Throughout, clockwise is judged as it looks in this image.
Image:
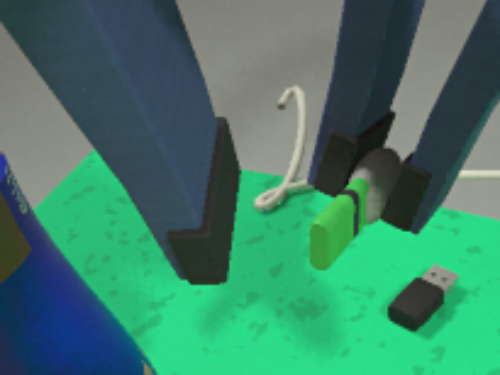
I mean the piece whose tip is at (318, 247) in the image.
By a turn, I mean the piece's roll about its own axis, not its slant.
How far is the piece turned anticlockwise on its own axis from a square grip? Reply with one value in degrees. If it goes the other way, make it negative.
15

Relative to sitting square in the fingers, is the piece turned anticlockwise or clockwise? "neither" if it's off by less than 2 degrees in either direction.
anticlockwise
